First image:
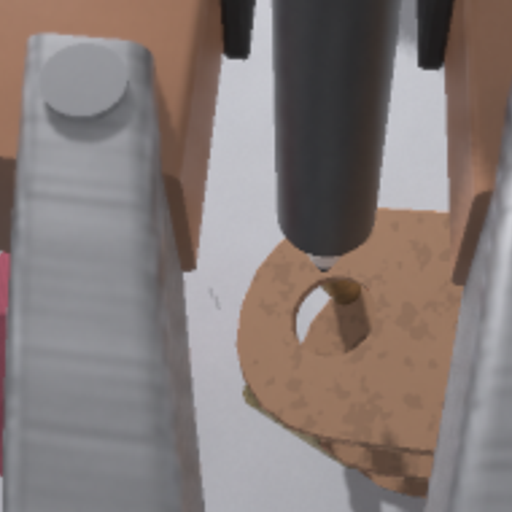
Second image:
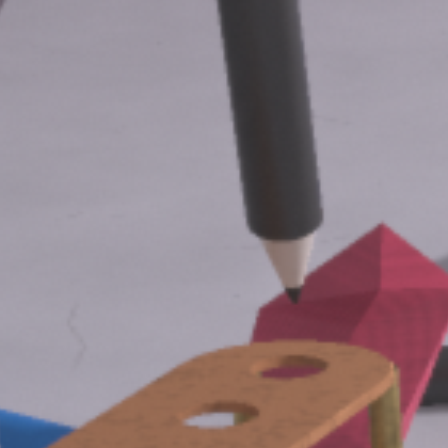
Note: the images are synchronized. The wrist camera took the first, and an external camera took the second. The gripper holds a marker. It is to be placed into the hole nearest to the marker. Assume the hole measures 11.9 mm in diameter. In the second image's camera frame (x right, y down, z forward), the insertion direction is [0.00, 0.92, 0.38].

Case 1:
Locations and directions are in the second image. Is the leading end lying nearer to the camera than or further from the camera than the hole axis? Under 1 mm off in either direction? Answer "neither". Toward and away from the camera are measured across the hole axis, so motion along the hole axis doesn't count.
nearer

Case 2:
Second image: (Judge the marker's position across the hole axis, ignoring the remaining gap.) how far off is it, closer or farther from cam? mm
closer, 3.0 mm

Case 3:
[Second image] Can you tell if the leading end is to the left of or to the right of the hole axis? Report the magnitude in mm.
1.5 mm right

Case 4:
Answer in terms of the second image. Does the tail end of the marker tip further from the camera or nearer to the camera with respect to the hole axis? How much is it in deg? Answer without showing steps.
20 degrees nearer

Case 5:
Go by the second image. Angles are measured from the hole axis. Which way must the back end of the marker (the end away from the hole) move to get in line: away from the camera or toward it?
Away from the camera
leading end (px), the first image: [323, 268]
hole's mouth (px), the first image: [333, 316]
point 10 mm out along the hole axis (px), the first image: [307, 290]
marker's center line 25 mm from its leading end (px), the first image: [328, 170]
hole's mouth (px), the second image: [289, 367]
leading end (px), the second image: [295, 301]
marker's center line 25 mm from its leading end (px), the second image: [278, 163]
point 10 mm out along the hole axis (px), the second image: [284, 304]
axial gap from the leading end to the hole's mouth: 11.2 mm
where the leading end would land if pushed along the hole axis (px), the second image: [300, 372]
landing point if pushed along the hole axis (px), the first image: [351, 299]

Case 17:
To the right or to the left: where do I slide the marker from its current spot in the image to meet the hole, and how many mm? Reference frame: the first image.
To the left, 2.5 mm

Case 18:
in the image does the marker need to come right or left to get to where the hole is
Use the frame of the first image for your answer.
left
